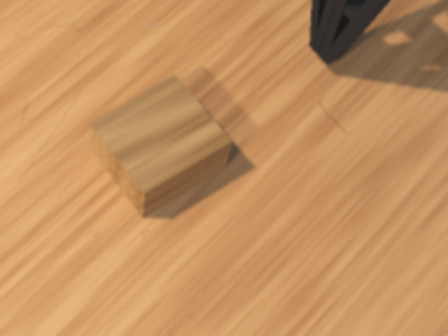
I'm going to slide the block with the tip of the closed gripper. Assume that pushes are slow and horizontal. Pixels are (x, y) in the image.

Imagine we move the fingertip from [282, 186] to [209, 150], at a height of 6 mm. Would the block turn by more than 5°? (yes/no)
yes
